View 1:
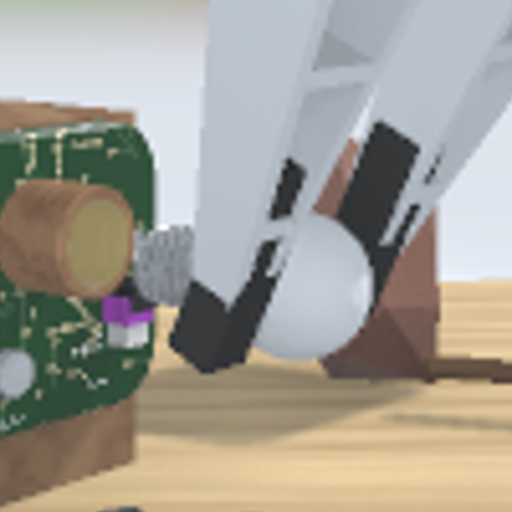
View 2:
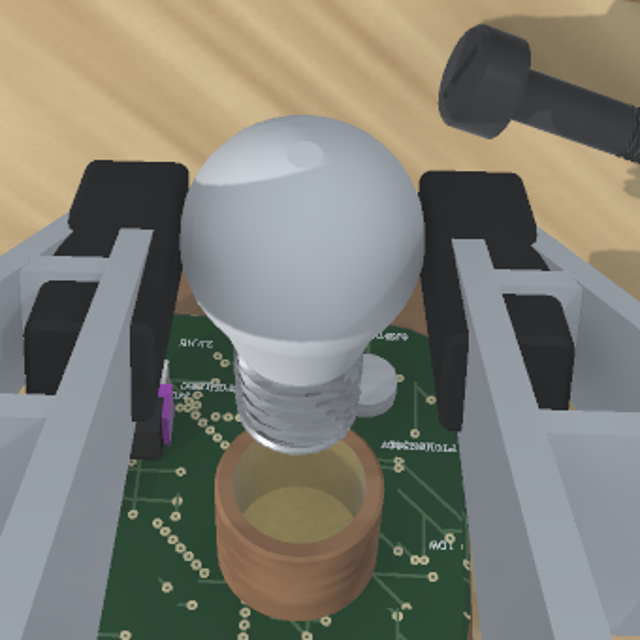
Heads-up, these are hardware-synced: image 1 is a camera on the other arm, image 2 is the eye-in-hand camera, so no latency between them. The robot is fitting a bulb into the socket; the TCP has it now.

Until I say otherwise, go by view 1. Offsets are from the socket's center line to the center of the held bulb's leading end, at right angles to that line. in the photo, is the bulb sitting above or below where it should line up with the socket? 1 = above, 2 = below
2

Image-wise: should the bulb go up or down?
Up

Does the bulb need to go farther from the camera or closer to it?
Closer to the camera, by 0.9 mm.

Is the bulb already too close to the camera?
No

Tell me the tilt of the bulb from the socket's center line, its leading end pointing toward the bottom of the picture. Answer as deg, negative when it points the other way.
0
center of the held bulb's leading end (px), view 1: [159, 263]
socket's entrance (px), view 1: [98, 243]
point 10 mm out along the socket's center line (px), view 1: [149, 251]
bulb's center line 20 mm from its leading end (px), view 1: [268, 281]
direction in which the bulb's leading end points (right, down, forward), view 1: [-0.79, -0.07, 0.61]
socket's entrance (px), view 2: [299, 483]
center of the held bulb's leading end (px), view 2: [297, 404]
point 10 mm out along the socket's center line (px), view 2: [301, 429]
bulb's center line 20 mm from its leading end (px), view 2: [301, 274]
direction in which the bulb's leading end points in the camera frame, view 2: [-0.02, 0.66, 0.75]
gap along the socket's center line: 11.6 mm
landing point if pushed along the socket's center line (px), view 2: [295, 468]
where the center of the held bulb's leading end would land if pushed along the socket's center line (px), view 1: [101, 254]

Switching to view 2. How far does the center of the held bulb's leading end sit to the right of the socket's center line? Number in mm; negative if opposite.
-0.5

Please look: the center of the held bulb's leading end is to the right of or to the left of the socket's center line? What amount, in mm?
left, 0.5 mm
